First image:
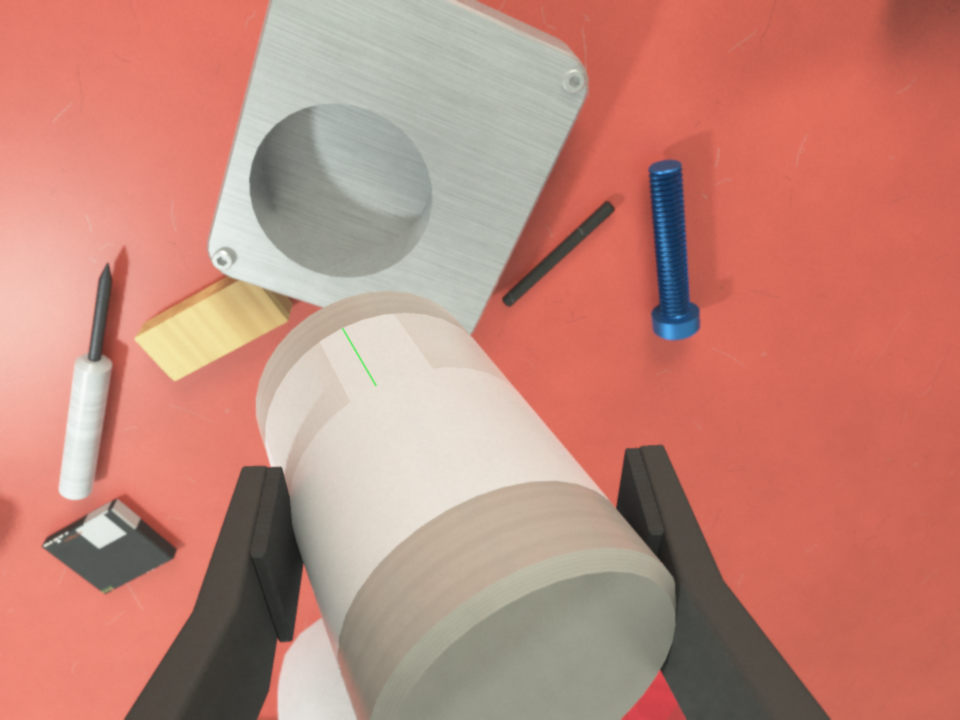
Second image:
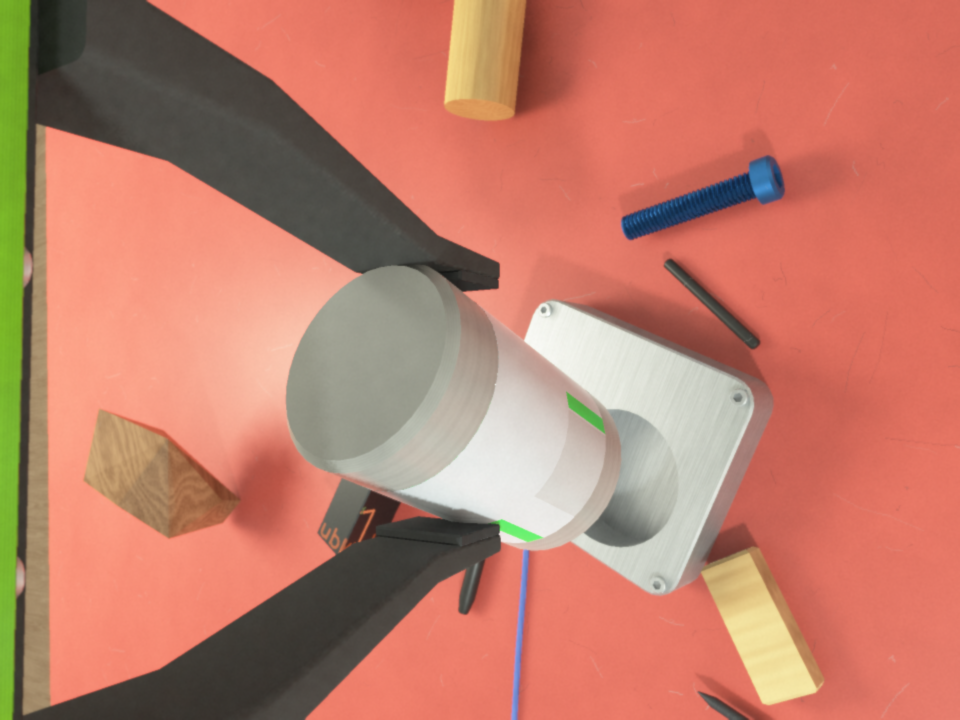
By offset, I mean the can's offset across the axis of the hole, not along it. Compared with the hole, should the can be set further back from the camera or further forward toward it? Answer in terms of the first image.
Further forward

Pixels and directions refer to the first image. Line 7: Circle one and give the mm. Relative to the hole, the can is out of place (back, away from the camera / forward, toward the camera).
Back, away from the camera, 13 mm

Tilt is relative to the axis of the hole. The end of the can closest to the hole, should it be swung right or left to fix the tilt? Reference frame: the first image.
It should be swung right.

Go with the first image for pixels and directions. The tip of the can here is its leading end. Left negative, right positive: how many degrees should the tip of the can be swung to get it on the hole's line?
21°

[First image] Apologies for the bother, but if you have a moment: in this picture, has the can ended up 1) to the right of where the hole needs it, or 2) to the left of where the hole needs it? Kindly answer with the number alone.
1
